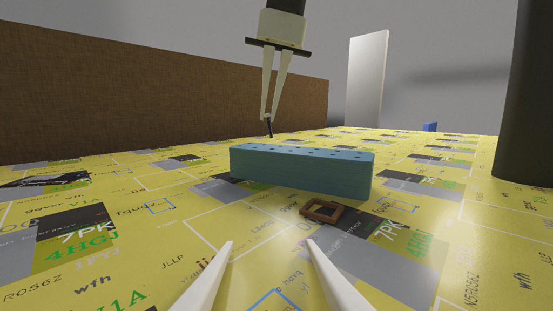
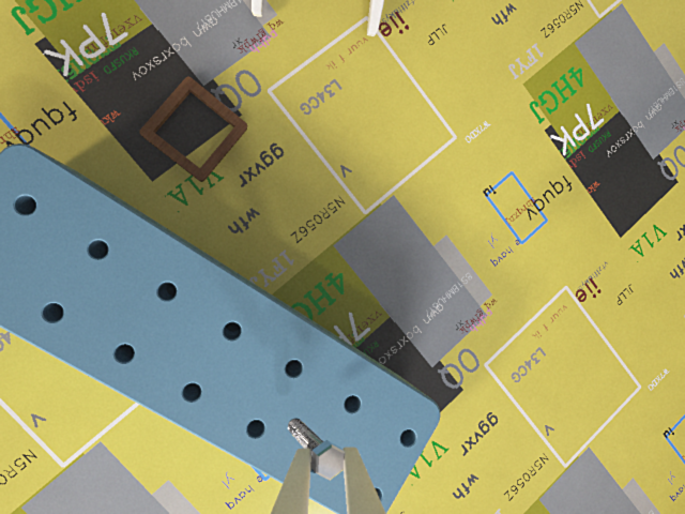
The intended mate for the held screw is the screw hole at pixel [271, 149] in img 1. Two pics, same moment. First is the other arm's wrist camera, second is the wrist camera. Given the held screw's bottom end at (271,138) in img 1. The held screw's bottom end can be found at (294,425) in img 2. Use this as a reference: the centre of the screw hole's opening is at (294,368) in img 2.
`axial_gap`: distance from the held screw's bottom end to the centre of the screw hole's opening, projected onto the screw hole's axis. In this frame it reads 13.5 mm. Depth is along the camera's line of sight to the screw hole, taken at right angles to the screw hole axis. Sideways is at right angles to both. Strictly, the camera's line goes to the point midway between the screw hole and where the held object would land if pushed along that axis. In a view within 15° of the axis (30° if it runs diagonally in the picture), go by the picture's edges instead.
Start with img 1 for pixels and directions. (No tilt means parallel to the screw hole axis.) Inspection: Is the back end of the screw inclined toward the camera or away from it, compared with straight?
The back end is inclined 2° toward the camera.
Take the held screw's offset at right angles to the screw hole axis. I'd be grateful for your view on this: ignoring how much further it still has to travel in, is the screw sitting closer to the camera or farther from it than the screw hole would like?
farther
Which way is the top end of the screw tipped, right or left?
It's tipped left.
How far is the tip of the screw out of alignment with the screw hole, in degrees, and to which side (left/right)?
11 degrees, right
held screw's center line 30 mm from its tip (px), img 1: (267,118)
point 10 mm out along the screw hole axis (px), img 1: (271,142)
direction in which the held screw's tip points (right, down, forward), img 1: [0.18, 0.95, 0.24]
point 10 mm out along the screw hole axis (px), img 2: (297,374)
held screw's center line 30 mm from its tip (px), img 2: (323,454)
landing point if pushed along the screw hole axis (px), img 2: (291,414)
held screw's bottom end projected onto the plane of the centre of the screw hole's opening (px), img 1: (271,146)
